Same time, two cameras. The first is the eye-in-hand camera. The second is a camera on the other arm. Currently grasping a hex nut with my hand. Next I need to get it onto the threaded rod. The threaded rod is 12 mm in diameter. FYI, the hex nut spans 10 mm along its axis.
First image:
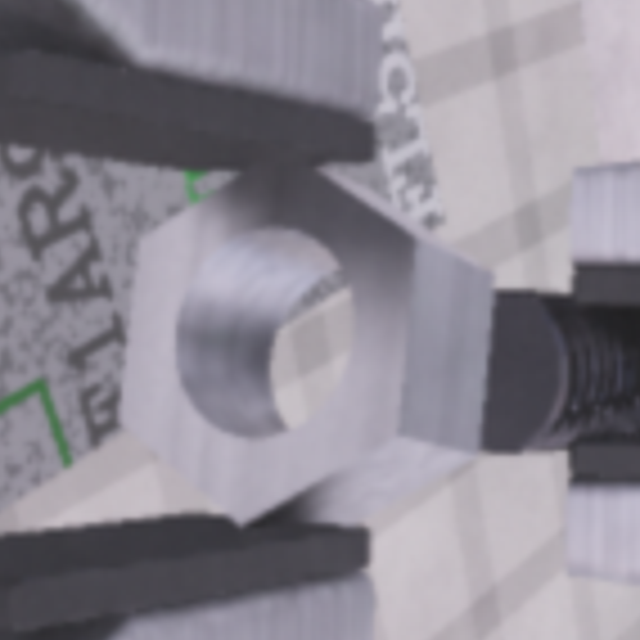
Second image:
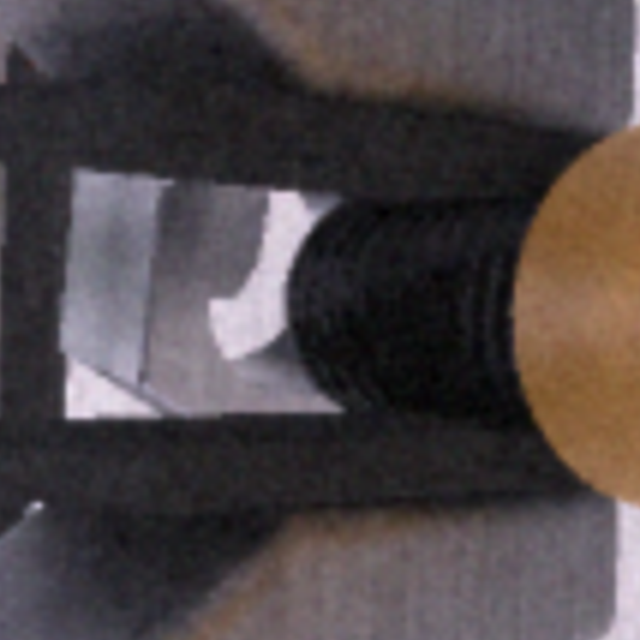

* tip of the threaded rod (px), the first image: [493, 372]
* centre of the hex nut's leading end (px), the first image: [353, 361]
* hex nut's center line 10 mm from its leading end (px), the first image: [263, 333]
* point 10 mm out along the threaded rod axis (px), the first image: [411, 373]
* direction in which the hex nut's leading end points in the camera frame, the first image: [0.44, 0.15, 0.89]
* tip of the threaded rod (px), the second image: [386, 305]
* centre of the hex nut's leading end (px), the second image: [310, 289]
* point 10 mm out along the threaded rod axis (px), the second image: [299, 302]
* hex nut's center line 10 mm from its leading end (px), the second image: [224, 259]
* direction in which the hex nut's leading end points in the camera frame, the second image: [0.66, 0.20, -0.73]
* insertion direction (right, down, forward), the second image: [0.60, 0.03, -0.80]
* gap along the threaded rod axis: 13.3 mm
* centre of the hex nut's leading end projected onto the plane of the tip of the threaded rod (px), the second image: [426, 292]
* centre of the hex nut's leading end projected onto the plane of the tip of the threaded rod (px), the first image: [466, 361]
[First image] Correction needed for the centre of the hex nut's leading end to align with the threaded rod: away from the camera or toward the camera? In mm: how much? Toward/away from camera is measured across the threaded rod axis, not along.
toward, 2.2 mm
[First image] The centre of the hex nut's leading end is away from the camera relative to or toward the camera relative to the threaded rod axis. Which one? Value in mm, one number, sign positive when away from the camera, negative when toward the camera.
2.2
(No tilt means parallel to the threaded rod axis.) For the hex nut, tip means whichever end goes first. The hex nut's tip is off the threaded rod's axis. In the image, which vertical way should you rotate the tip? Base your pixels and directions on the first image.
Up
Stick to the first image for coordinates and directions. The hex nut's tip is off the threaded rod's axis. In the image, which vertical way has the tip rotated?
Down
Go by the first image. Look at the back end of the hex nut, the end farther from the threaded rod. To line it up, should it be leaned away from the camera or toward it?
Away
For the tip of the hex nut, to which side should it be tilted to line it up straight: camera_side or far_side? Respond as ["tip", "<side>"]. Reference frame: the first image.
["tip", "camera_side"]
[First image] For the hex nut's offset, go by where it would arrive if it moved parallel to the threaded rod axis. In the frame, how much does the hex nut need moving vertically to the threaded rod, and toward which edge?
0.8 mm, toward the bottom edge
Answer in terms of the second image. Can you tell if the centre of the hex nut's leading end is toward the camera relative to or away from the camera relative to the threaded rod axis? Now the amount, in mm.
away, 2.2 mm
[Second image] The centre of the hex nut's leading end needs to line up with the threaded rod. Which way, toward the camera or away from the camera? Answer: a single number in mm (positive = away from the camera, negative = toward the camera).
-2.2
